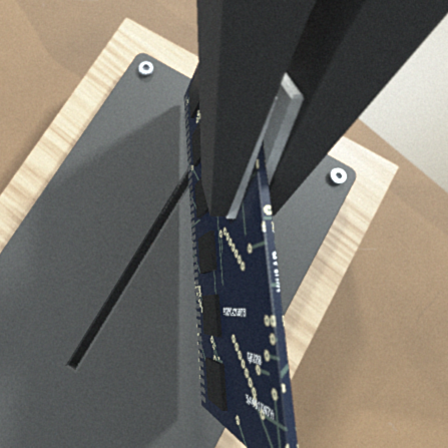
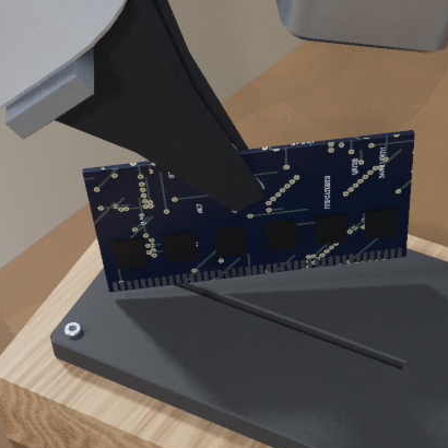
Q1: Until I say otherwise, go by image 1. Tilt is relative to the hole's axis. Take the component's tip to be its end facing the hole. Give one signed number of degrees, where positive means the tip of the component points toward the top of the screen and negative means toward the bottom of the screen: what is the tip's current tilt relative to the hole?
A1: -3
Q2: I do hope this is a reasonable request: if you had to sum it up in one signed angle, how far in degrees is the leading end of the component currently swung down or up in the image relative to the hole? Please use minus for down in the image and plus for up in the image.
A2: -3°
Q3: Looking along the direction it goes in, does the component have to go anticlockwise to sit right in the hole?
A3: No
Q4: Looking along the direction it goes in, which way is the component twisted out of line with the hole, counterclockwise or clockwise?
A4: It's twisted 32° counterclockwise out of line.
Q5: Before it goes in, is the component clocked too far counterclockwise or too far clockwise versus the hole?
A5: counterclockwise
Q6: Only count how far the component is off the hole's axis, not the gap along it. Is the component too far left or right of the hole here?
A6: right
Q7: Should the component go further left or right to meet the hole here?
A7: left
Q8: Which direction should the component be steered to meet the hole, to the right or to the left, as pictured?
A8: It should be steered to the left.
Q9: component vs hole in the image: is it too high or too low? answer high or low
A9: low
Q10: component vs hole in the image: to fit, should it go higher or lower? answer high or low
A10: high
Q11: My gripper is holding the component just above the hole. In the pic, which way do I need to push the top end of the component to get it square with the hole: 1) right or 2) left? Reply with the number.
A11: 2
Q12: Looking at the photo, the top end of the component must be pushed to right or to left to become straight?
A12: left
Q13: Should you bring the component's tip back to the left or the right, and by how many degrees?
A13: The right, 2°
